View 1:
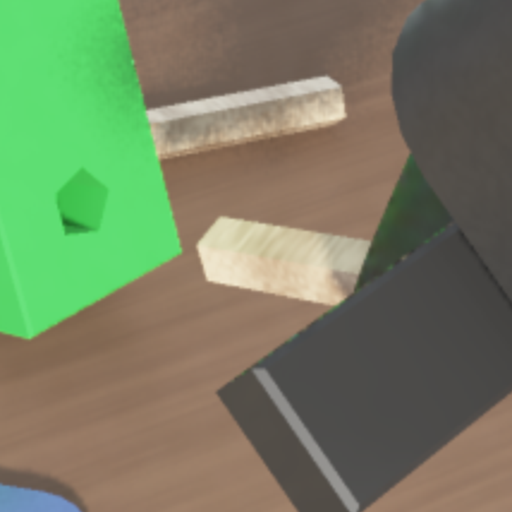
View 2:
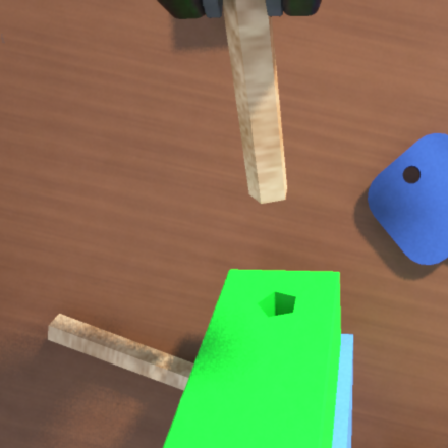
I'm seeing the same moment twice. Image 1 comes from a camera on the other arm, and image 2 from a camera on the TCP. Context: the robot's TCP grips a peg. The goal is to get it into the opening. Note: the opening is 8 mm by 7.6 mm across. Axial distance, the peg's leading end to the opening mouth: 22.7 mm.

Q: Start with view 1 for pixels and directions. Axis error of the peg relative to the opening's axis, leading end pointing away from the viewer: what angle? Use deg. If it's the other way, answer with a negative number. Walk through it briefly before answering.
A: Leading end at (221, 250)
10 mm back along its center line: (287, 262)
If it were straight, that would be at (287, 262)
The difference has a component of 0.0 px away from the viewer
At about 7.0 px/mm, that's 0.0 / 7.0 = 0.0 mm
Its rear end leans asin(0.0 / 10) = 0° that way
So: 0
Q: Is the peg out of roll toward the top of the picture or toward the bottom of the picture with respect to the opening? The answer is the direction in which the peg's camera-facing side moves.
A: Down
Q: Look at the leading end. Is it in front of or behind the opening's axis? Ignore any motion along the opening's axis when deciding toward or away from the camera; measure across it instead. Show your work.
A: View 1: leading end at (221, 250), opening at (82, 203)
View 2: leading end at (269, 193), opening at (277, 304)
Let g be the gap along the axis, d the offset away from view 1's camera, and s the offset downward in view 1
s ≈ 2.4 mm
In view 1 it looks 15.3 mm out along the axis: 0.63 g + 0.77 d - 0.01 s = 15.3
In view 2 it looks 0.8 mm across the axis (right is positive): -0.72 d + 0.69 s = 0.8
Solving: g = 22.9 mm, d = 1.2 mm
So: Behind
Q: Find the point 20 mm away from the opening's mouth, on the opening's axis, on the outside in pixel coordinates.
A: (200, 223)
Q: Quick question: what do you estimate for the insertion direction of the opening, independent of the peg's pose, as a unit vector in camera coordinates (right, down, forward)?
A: [-0.62, -0.10, 0.78]
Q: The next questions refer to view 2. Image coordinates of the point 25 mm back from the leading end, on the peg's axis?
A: (251, 37)
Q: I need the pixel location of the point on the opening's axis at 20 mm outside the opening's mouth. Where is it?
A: (267, 215)
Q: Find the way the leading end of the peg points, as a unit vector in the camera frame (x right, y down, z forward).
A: [0.02, 0.77, 0.64]
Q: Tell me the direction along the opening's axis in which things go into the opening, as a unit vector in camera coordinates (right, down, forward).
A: [0.02, 0.77, 0.64]
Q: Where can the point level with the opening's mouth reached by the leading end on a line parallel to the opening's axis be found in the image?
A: (281, 295)
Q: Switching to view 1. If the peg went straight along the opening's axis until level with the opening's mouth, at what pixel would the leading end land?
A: (86, 225)
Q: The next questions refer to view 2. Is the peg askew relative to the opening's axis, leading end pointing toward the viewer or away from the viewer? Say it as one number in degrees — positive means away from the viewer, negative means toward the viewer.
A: 0
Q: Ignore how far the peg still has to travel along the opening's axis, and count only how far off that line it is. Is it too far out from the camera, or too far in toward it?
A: Too far out from the camera, 2.5 mm.
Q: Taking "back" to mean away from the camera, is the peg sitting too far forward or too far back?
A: too far back
